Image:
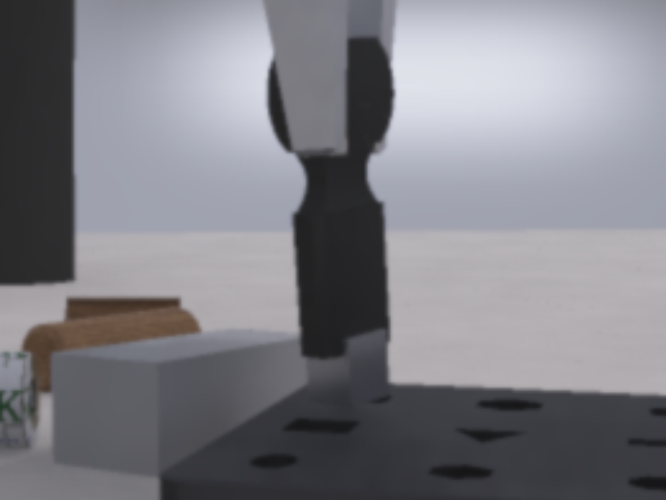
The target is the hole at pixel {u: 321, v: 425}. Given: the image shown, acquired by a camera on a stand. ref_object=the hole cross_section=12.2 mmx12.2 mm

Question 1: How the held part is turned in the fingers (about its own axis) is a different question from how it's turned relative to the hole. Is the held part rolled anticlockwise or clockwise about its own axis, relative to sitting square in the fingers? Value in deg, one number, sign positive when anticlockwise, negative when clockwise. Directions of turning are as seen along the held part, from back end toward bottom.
-29

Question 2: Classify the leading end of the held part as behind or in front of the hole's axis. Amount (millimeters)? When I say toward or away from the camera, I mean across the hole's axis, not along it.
Hard to tell from this view: probably between 6.0 mm behind and 17.0 mm behind. I'd look again from closer, or from another side.

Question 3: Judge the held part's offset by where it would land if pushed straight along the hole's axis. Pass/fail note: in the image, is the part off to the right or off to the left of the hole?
Off to the right

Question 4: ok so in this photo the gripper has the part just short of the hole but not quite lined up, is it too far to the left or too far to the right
too far to the right

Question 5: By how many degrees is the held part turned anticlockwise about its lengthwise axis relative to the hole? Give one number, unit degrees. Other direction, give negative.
-29

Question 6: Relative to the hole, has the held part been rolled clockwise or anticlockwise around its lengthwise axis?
clockwise

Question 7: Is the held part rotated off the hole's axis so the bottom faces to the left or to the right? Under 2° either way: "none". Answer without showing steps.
right

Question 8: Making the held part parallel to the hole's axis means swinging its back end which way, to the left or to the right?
right

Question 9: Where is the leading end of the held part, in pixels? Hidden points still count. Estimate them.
[349, 398]

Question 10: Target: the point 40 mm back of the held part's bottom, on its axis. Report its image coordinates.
[337, 183]

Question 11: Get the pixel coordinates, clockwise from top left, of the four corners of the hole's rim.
[279, 430], [296, 418], [362, 421], [347, 433]

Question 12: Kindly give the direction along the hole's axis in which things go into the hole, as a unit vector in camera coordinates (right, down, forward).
[0.00, 0.99, 0.15]

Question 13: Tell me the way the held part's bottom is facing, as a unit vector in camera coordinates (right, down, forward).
[0.07, 0.97, 0.22]

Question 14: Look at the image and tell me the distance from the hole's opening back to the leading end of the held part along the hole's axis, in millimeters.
2.8 mm

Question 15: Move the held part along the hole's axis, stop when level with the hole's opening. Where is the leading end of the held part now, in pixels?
[349, 413]

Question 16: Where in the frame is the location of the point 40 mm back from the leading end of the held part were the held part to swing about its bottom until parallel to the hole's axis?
[351, 182]

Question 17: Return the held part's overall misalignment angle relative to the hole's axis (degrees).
6°
